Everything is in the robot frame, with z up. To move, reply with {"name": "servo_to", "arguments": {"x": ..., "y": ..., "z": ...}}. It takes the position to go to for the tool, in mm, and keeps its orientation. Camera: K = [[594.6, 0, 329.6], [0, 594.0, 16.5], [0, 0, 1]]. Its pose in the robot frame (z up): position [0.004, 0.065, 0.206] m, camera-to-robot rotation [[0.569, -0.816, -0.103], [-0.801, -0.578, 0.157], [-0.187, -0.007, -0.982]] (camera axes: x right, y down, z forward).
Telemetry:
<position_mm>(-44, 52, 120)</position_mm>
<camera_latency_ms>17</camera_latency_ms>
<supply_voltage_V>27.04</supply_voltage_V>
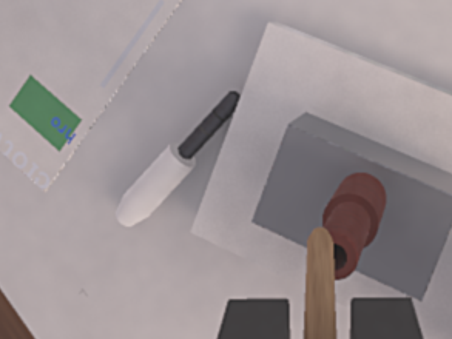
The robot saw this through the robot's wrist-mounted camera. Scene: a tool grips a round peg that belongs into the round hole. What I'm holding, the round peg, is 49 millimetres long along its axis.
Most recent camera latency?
17 ms
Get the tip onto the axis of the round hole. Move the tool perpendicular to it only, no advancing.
{"name": "servo_to", "arguments": {"x": -49, "y": 47, "z": 120}}
